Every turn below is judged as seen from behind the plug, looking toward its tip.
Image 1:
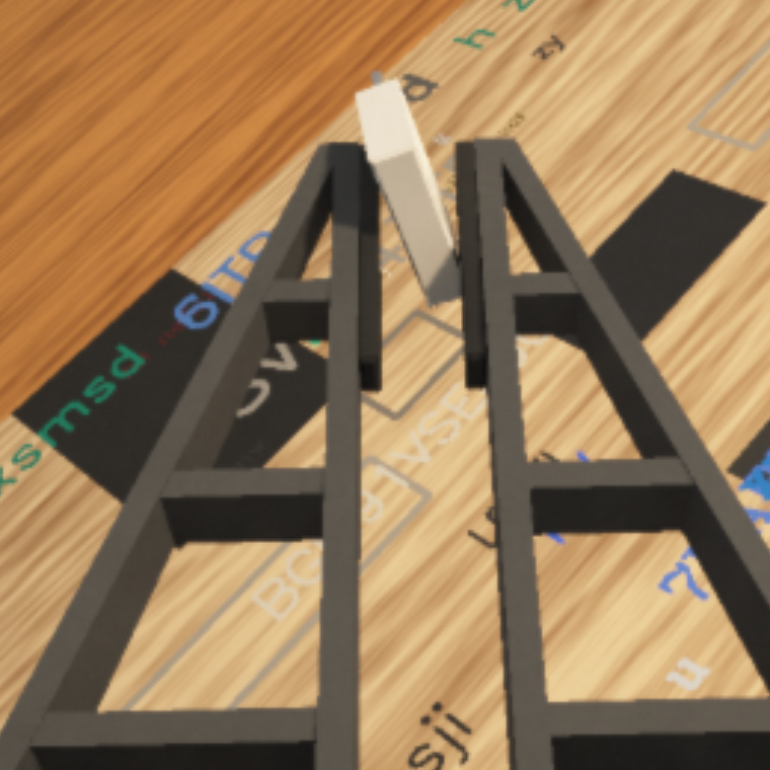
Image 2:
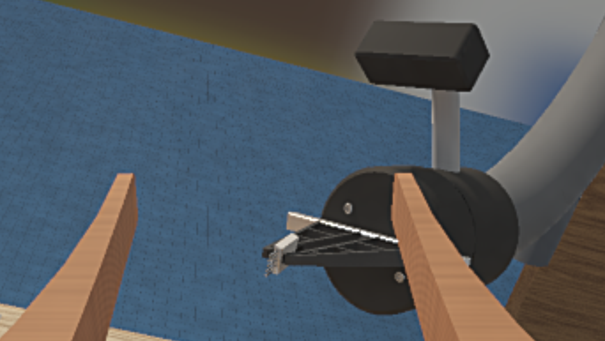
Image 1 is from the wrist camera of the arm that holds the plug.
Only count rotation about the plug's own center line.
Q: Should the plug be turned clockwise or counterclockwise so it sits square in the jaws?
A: clockwise
